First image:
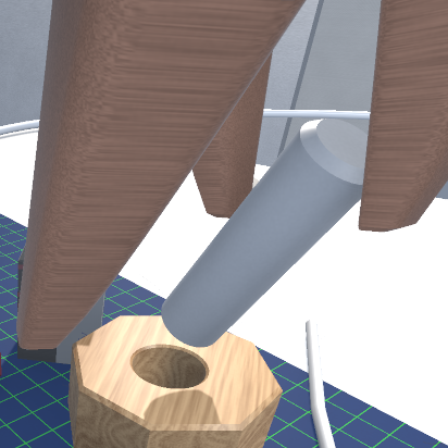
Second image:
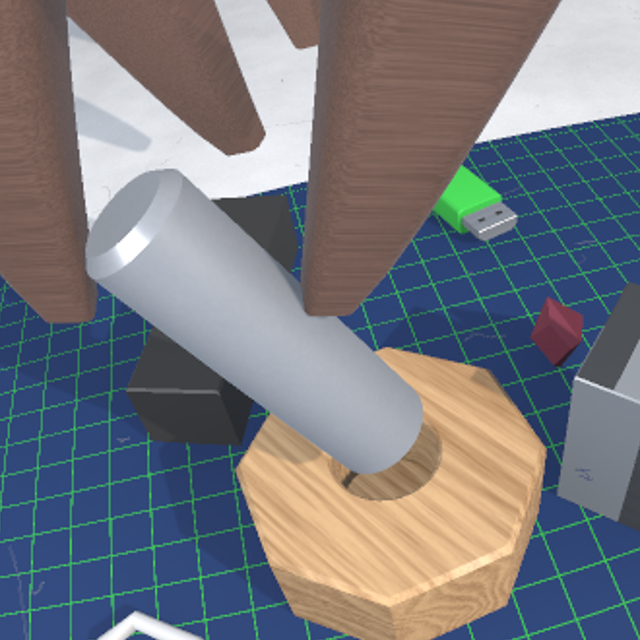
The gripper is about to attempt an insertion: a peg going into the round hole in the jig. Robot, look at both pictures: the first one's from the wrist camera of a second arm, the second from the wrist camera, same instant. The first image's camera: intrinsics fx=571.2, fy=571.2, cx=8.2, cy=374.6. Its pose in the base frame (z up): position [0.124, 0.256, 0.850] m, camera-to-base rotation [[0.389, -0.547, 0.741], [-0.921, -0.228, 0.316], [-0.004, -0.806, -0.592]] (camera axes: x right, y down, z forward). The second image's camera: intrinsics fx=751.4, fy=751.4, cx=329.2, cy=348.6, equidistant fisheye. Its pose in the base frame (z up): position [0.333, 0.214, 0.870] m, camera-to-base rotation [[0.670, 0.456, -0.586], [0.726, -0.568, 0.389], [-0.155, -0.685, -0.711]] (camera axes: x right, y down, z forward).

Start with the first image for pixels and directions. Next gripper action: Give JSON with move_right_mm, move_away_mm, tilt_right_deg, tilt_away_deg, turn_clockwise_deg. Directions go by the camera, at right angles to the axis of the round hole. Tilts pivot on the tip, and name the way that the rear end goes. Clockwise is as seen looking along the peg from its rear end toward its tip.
{"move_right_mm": -2.6, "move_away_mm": -4.0, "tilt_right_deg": -21, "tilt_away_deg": 18, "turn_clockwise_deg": 0}
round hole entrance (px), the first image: [169, 365]
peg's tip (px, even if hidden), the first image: [187, 324]
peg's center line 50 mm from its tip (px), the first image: [308, 189]
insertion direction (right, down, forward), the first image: [0.00, 0.81, 0.59]
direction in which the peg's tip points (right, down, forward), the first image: [-0.24, 0.48, 0.84]
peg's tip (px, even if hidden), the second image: [384, 432]
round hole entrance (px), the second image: [384, 451]
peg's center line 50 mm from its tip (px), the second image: [182, 264]
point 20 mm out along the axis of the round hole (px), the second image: [372, 383]
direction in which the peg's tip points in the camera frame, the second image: [0.59, 0.52, 0.62]
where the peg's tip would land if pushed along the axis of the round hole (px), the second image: [391, 470]
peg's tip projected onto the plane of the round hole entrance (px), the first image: [179, 359]
